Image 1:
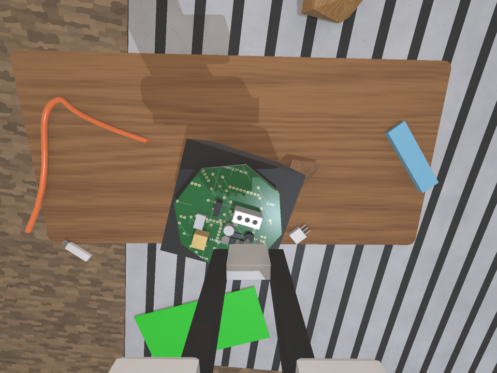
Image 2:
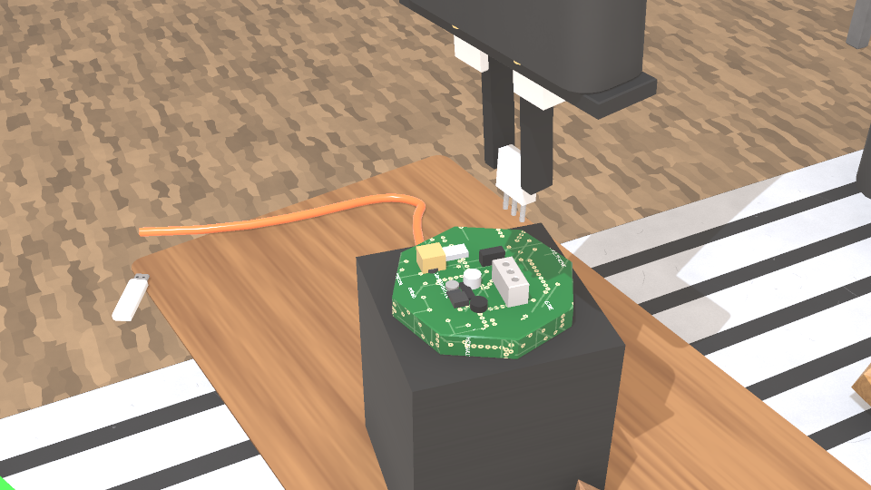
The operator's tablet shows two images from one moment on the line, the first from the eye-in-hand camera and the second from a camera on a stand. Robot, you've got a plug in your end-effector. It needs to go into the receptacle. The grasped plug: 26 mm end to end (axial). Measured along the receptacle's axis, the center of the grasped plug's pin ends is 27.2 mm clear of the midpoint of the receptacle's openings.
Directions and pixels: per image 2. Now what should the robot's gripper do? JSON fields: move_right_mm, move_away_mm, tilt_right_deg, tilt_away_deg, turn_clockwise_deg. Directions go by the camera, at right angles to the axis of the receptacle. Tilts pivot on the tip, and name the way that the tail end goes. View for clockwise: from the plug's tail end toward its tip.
{"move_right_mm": 0.0, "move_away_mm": 0.0, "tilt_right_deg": -2, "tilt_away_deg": -1, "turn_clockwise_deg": 17}
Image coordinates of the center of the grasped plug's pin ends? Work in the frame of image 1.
x=247, y=241
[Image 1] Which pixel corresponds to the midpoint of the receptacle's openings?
x=247, y=220
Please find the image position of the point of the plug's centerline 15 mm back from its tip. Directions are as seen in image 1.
x=248, y=257
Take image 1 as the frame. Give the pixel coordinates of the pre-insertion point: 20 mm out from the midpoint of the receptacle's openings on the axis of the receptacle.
x=247, y=234
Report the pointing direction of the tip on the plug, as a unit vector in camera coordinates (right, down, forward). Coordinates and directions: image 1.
[-0.01, -0.17, 0.99]
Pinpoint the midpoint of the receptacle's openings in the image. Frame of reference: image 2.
x=510, y=271
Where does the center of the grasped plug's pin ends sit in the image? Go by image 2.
x=513, y=214
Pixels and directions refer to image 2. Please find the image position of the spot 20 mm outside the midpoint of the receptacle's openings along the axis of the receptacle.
x=512, y=229
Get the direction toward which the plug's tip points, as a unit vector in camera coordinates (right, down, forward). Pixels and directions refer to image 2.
[-0.03, 0.82, 0.58]
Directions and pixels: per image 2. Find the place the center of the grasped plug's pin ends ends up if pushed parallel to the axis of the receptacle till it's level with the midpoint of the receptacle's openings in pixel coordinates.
x=510, y=271
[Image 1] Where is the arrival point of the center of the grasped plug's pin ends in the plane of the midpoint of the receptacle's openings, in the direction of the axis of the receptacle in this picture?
x=247, y=220
